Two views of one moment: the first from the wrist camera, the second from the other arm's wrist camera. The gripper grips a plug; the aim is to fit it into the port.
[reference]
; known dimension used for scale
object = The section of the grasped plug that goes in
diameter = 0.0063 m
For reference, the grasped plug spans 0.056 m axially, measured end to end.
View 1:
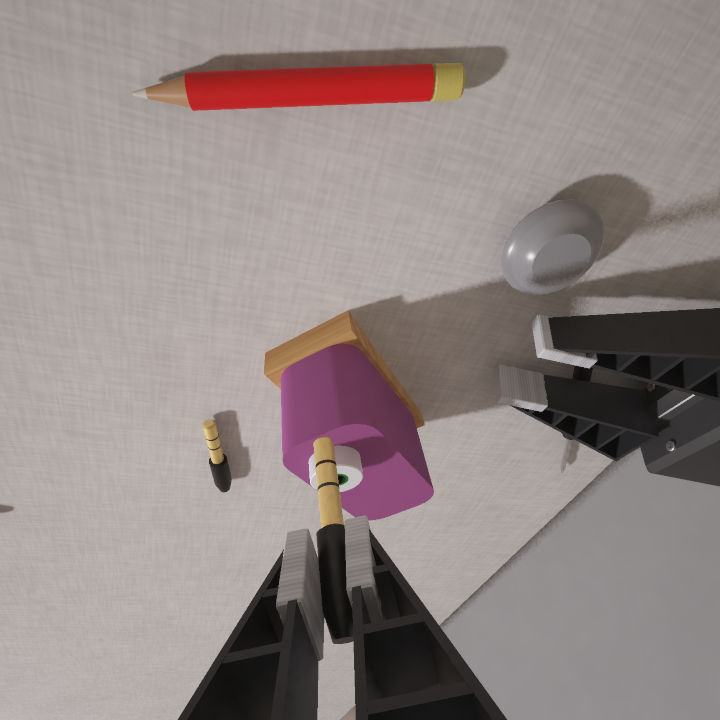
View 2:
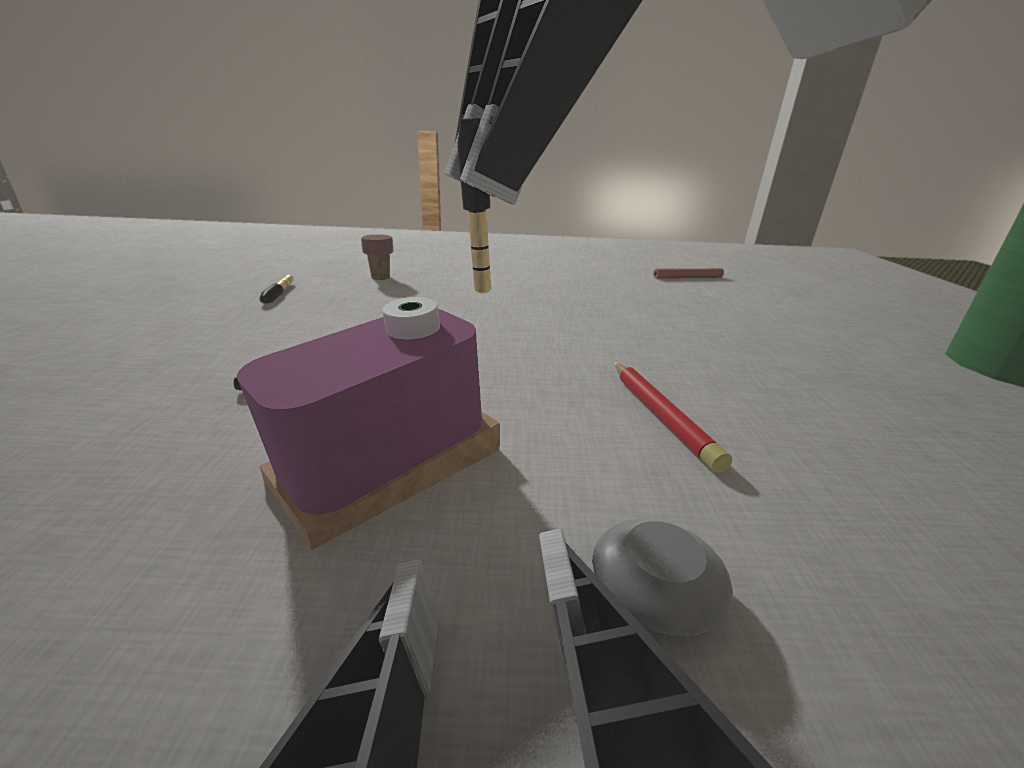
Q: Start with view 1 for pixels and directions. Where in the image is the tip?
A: x=323, y=440
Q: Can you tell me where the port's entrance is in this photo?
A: x=336, y=480
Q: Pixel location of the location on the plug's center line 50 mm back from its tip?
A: x=342, y=611
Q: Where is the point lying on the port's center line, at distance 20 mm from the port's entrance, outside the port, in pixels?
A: x=343, y=532
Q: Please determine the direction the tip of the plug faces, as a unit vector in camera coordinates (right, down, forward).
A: [-0.15, -0.72, 0.67]
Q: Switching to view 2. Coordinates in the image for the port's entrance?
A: x=410, y=306
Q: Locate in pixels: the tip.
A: x=483, y=291
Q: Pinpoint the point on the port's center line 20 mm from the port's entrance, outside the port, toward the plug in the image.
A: x=402, y=250
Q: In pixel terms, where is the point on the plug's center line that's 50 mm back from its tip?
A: x=471, y=141
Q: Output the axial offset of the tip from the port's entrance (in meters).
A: 0.0011 m
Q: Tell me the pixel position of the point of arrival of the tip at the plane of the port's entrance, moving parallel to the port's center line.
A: x=483, y=294
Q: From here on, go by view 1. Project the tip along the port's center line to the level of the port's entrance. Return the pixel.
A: x=322, y=437
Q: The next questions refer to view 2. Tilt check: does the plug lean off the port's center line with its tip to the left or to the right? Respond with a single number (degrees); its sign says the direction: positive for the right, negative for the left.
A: 1.0
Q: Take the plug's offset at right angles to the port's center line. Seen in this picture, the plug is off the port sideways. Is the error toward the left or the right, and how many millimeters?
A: Toward the right, 26.9 mm
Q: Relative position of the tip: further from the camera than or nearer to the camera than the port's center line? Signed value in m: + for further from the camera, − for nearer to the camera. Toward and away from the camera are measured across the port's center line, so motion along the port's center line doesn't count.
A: 0.0067
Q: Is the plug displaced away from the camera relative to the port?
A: Yes
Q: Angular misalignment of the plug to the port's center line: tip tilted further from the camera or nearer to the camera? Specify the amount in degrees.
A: further, 0.7°
